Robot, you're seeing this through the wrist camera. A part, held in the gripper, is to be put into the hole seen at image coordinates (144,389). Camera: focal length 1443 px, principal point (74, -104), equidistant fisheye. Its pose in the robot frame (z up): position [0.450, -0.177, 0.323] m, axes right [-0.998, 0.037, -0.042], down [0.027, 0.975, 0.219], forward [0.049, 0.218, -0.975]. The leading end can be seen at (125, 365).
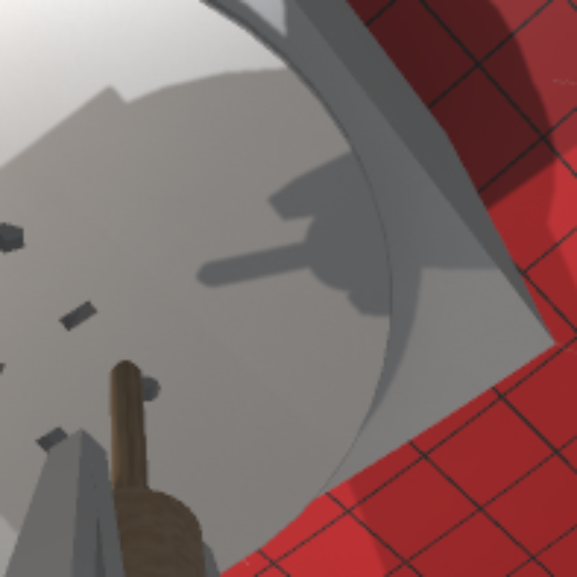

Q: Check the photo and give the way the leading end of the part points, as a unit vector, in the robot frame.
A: [0.03, -0.03, -1.00]
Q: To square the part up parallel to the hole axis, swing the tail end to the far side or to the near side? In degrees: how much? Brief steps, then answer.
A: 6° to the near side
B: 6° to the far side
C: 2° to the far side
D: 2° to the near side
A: If it were straight, the part would be seen about 31° from end-on
It's seen about 33° from end-on
Its tail end leans 33 - 31 = 2° to the far side, so its leading end points to the near side
=> D
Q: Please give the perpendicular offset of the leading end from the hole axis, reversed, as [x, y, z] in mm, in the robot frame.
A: [-2.3, 15.7, 0.0]
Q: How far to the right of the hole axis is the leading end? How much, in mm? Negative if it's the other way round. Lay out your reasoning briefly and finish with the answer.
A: Leading end at (125, 365), hole at (144, 389)
Gap along the axis ≈ 19.1 mm
Pushed straight in, it lands at (126, 296)
Its miss has a component of 18.7 px left
Scale that way ≈ 6.97 px/mm
Offset = 18.7 / 6.97 = 2.7 mm
=> -2.7
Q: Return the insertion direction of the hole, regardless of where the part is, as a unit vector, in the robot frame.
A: [0.00, 0.00, -1.00]
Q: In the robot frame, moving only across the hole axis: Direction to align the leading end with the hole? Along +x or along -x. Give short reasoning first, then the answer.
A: Move right ≈ 2.7 mm, along [-1.00, 0.03, 0.00]
Move to the far side ≈ 15.7 mm, along [0.03, 1.00, 0.00]
x: 2.7 × -1.0 + 15.7 × 0.03 = -2.2 mm
=> -x
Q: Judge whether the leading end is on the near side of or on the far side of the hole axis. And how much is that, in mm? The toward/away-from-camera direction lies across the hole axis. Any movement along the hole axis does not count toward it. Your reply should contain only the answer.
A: 15.7 mm to the near side
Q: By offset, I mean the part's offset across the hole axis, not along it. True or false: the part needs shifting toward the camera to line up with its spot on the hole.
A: False
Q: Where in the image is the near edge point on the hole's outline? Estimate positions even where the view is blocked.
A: (145, 376)
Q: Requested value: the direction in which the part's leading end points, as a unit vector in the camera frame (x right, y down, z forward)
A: [0.01, -0.25, 0.97]
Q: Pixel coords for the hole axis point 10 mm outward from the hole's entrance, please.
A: (145, 426)
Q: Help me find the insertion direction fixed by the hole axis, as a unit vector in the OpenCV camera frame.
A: [0.04, -0.22, 0.97]
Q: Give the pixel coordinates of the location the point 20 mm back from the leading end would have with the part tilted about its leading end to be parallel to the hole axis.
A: (123, 451)
